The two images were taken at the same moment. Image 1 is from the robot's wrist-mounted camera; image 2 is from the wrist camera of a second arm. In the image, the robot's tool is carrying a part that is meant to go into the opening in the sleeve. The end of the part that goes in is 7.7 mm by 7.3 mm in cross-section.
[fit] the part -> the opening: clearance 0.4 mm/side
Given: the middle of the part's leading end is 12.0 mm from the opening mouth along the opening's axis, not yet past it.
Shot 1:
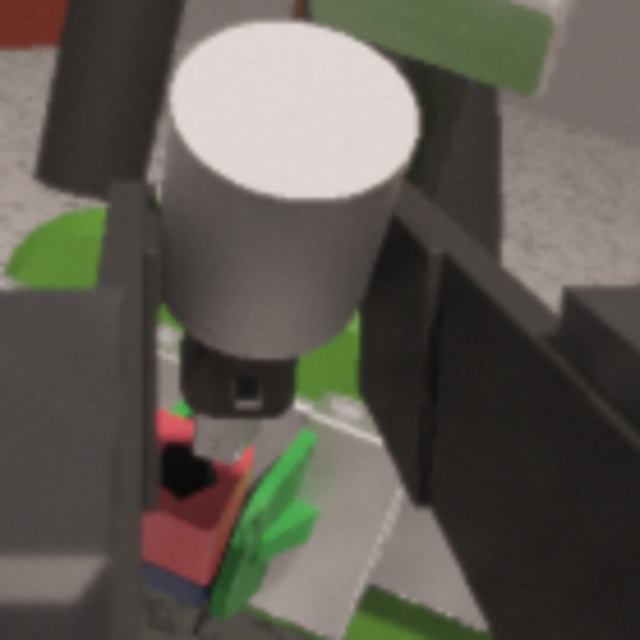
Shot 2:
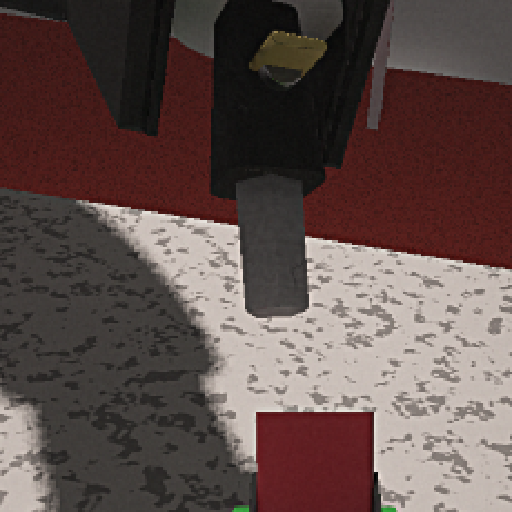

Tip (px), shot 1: (222, 437)
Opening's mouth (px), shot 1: (184, 469)
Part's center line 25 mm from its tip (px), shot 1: (249, 316)
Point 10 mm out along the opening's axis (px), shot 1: (186, 428)
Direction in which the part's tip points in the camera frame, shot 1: [-0.06, 0.61, 0.79]
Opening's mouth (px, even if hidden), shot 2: (315, 414)
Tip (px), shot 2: (276, 312)
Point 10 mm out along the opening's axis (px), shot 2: (315, 329)
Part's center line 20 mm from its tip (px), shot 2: (264, 136)
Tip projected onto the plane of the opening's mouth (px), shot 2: (277, 414)
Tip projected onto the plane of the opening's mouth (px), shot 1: (217, 486)
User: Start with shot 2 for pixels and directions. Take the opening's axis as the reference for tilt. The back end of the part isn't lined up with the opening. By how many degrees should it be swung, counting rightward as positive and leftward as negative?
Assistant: +4°
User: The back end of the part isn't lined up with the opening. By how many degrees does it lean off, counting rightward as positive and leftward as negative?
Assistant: -4°
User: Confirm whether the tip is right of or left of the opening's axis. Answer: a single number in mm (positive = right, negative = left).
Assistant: -4.6
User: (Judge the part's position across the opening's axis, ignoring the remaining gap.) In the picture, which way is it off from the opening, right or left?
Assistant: left
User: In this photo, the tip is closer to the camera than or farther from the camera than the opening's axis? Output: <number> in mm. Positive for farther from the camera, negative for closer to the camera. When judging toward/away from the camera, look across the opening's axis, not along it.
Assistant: 0.5
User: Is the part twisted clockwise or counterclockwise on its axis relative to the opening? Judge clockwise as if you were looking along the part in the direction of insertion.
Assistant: Counterclockwise
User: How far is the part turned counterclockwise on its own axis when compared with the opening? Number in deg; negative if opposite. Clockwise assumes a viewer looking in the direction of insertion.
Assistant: 26
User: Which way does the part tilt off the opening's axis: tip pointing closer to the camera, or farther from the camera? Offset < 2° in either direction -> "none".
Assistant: none
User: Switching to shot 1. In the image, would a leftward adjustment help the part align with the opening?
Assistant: Yes
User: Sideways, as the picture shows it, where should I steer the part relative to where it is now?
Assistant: Further left
